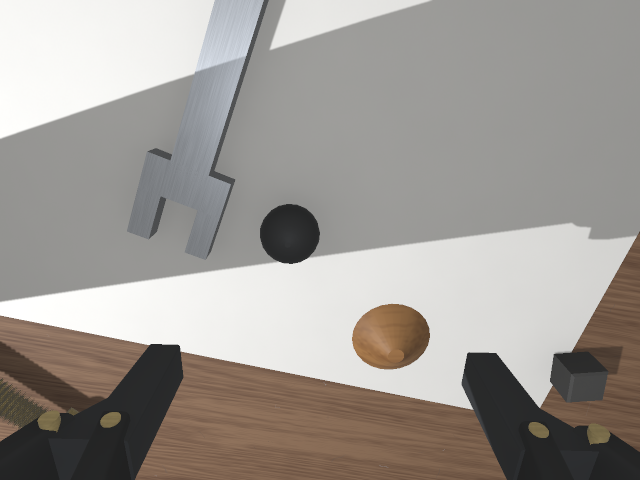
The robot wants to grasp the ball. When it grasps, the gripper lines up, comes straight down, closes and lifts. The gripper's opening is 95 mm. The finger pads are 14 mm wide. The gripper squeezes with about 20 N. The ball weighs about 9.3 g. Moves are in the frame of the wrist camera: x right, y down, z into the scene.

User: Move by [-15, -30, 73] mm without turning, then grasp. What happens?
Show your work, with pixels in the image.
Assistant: Open fingertips: [201, 260] and [384, 266]
Their height above the table: 21 mm
Way in: clear.
The fingers overlap it by 8 mm from their tips.
They meet a corner or a slope.
That's too steep for friction to hold.
Answer: It slips out of the fingers as they lift.
